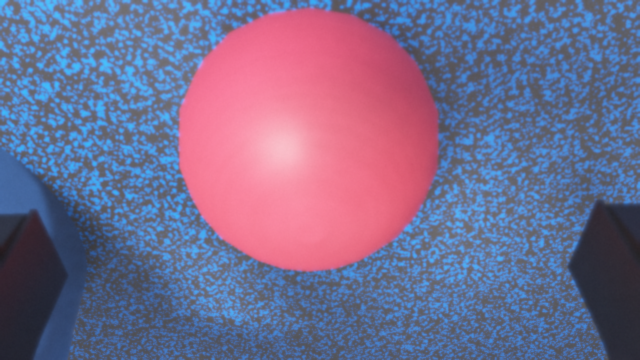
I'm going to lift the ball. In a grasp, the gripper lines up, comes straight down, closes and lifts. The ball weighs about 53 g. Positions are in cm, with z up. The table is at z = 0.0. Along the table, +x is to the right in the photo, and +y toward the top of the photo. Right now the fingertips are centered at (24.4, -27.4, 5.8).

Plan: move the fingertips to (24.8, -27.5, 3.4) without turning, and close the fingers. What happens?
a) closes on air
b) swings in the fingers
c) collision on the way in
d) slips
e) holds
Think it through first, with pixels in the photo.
Open fingertips: (113, 164) and (550, 157)
Their height above the table: 3.4 cm
Way in: clear.
The fingers overlap it by 2.1 cm from their tips.
Width at the pads: 5.3 cm
Once gripped, the pads press on it about 10° from head-on.
Weight: about 53 g
Center of mass: (309, 141), 0.1 cm horizontally from the middle of where it's gripped
The pads can hold that.
Answer: e
